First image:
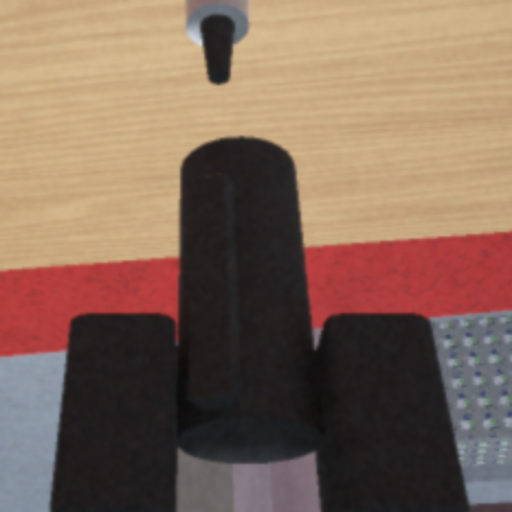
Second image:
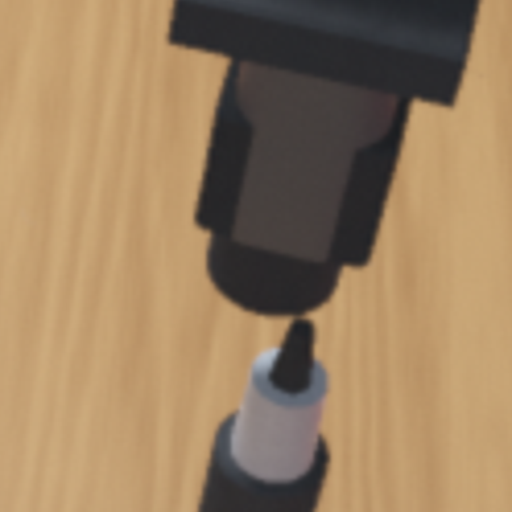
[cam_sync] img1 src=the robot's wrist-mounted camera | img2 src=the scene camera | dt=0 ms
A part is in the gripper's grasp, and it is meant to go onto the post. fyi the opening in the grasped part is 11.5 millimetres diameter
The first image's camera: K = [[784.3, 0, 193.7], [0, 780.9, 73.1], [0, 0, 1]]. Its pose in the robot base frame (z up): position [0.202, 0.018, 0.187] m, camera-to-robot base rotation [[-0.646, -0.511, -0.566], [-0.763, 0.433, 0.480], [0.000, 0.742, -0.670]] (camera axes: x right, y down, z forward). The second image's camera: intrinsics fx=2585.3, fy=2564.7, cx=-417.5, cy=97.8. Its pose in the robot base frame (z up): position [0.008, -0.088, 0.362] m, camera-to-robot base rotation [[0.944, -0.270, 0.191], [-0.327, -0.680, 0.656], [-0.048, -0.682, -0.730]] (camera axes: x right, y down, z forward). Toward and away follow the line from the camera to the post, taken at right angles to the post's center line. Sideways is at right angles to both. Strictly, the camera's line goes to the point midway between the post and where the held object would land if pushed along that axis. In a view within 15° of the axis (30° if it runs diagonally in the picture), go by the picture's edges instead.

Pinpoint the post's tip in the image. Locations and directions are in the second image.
x=302, y=327
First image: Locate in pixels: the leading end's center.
x=237, y=169
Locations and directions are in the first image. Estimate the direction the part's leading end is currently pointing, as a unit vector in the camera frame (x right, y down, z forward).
[0.00, -0.74, 0.67]
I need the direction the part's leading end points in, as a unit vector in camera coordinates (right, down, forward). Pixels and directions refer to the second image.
[0.05, 0.68, 0.73]
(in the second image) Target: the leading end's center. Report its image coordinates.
x=271, y=268
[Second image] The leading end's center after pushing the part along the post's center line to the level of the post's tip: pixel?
x=257, y=331
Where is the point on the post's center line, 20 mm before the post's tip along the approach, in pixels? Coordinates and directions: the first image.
x=222, y=202
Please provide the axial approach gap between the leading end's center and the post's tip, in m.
0.0118 m
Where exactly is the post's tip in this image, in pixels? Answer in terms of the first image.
x=218, y=77
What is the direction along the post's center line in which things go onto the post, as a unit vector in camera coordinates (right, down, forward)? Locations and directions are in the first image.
[0.00, -0.74, 0.67]
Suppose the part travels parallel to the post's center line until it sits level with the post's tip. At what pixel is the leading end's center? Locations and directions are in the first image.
x=234, y=100
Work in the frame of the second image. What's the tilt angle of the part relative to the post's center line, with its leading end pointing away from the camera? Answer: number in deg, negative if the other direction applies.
0
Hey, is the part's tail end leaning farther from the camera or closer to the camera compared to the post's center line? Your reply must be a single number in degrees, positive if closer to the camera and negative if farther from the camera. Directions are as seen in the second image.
0
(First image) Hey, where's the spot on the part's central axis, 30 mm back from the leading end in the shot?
x=248, y=404
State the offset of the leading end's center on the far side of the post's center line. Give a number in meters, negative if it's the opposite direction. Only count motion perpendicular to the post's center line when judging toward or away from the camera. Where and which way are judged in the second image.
-0.0023
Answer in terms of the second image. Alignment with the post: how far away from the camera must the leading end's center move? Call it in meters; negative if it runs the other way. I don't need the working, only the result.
0.0023
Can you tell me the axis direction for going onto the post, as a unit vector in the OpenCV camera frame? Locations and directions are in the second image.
[0.05, 0.68, 0.73]
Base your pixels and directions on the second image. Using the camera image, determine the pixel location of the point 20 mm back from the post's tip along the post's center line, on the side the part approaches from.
x=330, y=219
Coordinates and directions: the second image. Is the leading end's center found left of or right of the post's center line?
Left
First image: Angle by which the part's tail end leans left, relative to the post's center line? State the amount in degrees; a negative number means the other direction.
0
